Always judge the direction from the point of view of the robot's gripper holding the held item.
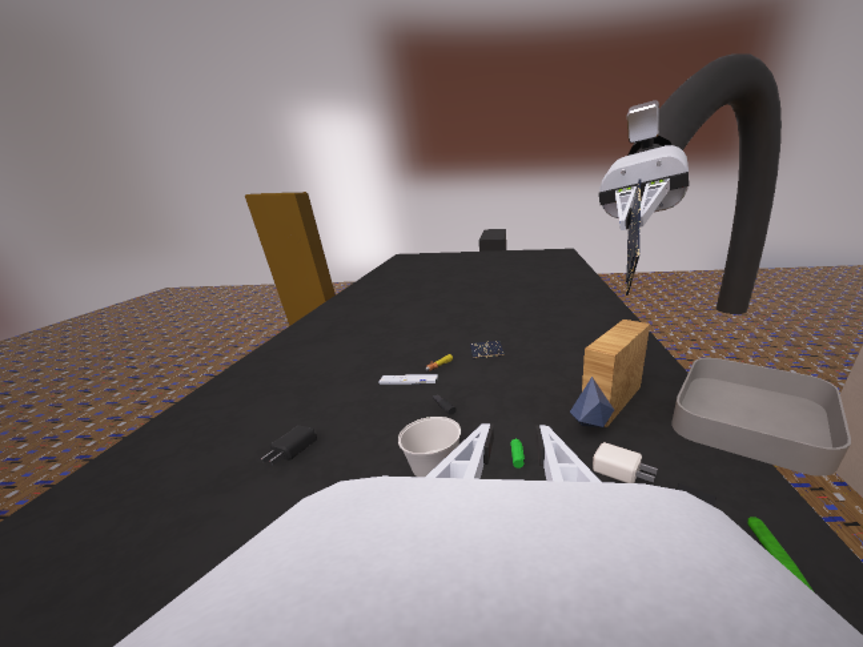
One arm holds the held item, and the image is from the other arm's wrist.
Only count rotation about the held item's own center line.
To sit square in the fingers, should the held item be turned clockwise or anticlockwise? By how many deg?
Clockwise, 16 deg
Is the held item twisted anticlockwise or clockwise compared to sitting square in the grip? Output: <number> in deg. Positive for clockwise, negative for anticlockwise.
-16
